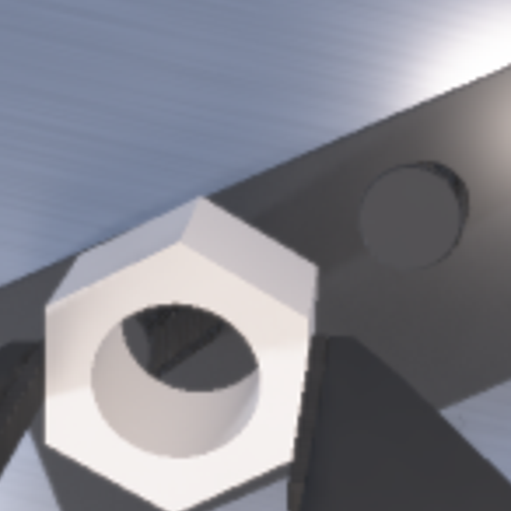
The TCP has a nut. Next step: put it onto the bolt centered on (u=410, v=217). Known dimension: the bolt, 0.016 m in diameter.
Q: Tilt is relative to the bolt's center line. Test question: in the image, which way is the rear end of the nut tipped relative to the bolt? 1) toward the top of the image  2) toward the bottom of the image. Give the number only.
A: 2
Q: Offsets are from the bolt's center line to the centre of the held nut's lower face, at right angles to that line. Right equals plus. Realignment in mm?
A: 21 mm
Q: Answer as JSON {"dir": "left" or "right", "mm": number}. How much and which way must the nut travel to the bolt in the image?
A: {"dir": "right", "mm": 21}
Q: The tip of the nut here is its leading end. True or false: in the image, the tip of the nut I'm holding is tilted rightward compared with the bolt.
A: False
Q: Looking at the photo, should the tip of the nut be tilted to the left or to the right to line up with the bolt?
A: To the right.
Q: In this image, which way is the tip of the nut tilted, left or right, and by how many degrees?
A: Left, 4 degrees
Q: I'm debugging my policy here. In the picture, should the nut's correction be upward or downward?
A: Upward
